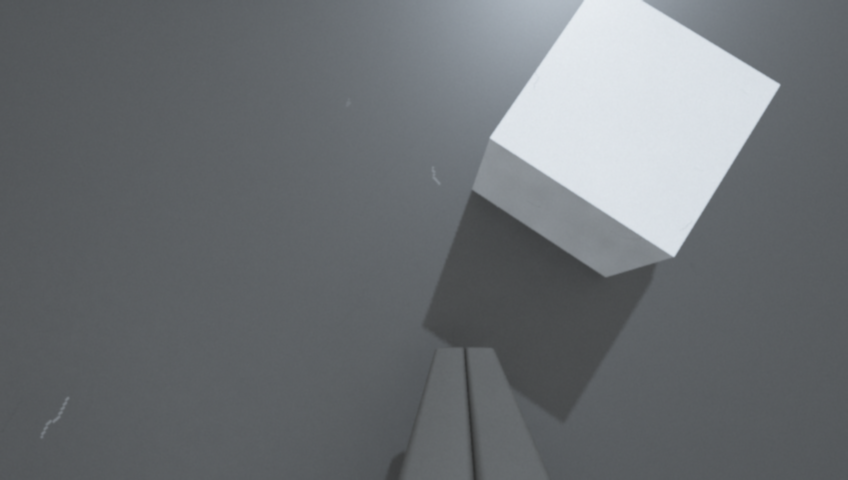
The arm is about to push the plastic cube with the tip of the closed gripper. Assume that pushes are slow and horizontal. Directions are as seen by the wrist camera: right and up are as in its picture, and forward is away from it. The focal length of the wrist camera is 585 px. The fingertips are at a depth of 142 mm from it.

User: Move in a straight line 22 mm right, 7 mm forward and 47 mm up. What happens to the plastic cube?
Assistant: It slides, and turns clockwise by about 10° (seen from above).
